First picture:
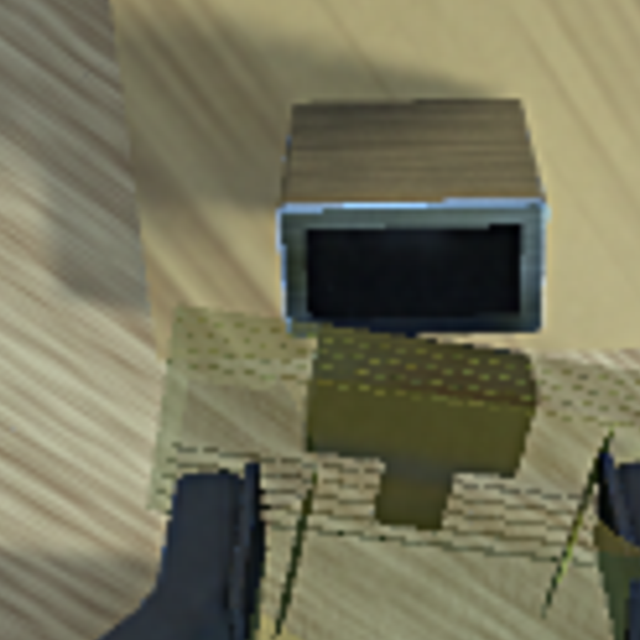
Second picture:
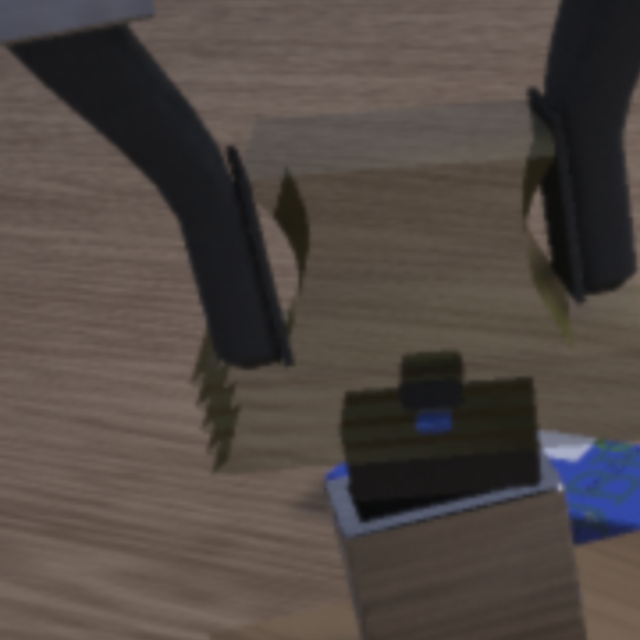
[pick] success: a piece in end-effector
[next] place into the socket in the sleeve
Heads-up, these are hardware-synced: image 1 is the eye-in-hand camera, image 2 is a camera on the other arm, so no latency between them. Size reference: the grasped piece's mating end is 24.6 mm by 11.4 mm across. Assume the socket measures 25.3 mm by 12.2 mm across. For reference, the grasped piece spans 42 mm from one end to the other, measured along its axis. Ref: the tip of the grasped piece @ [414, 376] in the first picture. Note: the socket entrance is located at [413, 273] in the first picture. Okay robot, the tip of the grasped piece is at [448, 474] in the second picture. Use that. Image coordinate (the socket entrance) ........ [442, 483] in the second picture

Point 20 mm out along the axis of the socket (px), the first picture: [418, 364]
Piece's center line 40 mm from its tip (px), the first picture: [444, 610]
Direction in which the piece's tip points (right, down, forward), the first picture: [-0.06, -0.52, 0.85]
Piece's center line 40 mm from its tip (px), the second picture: [402, 158]
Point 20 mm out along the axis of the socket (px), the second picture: [414, 344]
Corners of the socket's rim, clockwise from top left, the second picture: [345, 485], [519, 445], [540, 481], [360, 523]
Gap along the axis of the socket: 6.2 mm
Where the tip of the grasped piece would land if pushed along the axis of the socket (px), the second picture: [456, 517]
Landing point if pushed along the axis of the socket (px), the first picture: [413, 348]
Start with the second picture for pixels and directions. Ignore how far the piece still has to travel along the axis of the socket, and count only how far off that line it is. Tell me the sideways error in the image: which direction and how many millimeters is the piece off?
Right, 1.1 mm
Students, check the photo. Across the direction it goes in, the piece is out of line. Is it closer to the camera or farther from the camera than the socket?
Closer
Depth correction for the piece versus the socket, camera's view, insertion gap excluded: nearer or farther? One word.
farther
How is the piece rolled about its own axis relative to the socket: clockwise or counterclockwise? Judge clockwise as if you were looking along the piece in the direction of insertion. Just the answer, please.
Clockwise
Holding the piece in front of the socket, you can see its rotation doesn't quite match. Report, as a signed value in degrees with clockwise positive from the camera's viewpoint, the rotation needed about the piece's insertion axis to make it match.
-12.8 degrees
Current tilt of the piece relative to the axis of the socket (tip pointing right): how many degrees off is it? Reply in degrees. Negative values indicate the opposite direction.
-2.6
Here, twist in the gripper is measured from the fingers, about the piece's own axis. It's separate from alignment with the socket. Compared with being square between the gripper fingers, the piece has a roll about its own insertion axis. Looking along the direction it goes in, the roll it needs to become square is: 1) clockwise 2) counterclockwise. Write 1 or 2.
2
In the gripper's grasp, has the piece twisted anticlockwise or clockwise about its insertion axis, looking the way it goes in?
Clockwise
